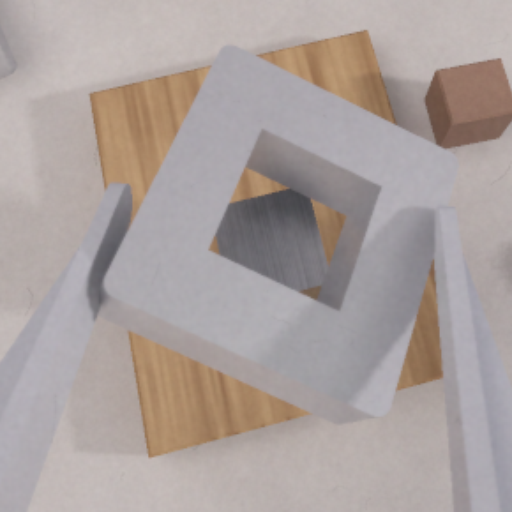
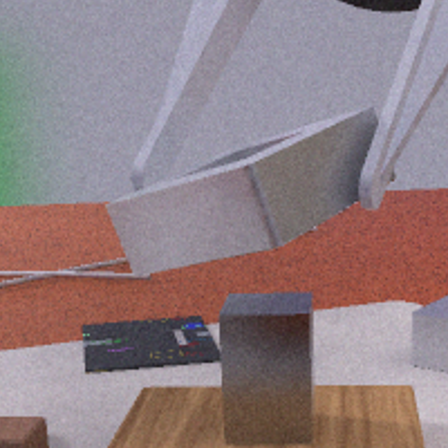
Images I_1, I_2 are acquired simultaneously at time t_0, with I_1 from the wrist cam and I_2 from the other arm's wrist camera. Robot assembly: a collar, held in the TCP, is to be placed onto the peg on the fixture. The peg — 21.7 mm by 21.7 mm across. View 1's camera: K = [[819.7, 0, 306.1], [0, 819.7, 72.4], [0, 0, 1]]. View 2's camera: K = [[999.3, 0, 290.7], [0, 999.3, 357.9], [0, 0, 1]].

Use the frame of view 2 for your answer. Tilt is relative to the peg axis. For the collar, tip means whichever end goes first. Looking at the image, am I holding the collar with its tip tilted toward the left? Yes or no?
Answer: No
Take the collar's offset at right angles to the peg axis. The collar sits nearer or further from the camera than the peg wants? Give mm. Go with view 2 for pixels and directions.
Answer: Further, 3.3 mm.
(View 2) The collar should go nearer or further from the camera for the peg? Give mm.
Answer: Nearer, 3.3 mm.
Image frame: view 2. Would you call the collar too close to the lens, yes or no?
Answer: No
